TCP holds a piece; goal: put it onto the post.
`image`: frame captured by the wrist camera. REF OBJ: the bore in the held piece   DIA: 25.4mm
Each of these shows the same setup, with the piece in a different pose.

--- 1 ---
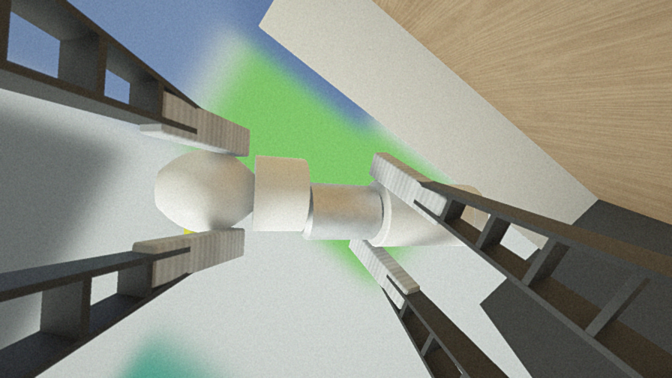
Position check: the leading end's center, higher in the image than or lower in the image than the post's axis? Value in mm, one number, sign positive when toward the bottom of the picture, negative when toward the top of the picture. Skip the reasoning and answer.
-6.4
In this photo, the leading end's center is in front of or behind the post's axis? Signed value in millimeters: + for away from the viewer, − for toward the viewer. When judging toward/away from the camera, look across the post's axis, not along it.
-0.6
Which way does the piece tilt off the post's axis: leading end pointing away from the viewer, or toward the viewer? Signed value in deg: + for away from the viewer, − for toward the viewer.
0
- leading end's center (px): (302, 194)
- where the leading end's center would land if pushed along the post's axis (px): (302, 194)
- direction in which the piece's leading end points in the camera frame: [0.95, 0.05, 0.30]

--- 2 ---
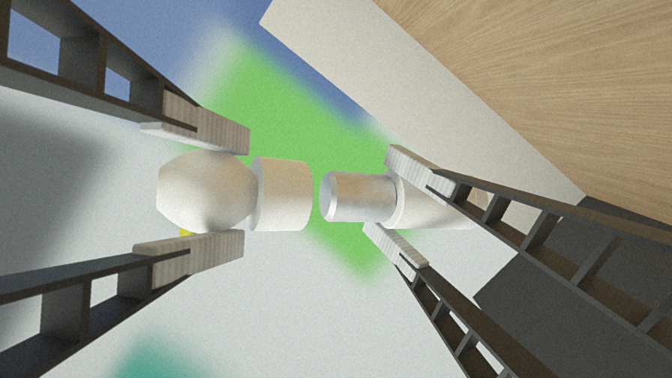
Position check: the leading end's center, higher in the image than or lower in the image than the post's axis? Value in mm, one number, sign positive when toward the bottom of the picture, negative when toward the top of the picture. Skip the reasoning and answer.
+0.5
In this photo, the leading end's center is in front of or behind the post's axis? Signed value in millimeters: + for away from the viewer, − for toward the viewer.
-6.2
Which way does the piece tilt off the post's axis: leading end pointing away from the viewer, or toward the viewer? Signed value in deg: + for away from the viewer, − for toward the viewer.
+10
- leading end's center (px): (299, 195)
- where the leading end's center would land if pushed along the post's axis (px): (328, 197)
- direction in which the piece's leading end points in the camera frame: [0.88, 0.06, 0.48]

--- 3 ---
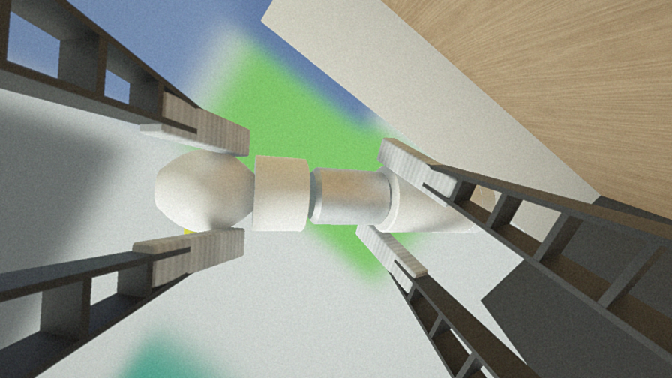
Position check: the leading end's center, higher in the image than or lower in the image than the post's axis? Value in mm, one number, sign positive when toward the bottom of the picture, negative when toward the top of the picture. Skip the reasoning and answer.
0.0
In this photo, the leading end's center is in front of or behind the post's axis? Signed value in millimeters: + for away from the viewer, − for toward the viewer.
0.0
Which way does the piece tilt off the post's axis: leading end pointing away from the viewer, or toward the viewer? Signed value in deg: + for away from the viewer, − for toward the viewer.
0
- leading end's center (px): (302, 194)
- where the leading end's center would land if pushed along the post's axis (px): (310, 195)
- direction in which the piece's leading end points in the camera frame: [0.95, 0.05, 0.30]
